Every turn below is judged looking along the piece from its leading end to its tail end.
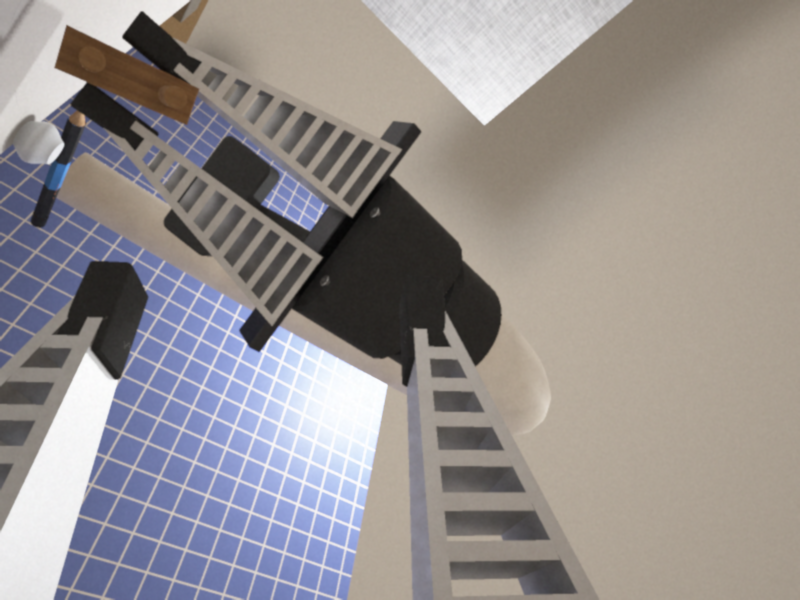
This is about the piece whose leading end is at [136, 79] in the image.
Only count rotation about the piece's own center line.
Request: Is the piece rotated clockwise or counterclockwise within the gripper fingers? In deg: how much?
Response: counterclockwise, 16.4°
